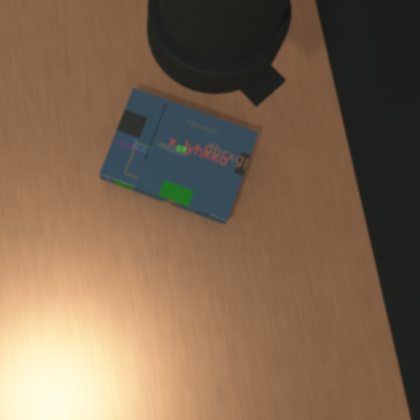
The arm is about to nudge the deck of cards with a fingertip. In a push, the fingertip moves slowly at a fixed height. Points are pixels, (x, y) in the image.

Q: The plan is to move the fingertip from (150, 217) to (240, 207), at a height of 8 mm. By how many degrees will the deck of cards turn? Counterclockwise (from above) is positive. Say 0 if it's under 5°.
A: 17
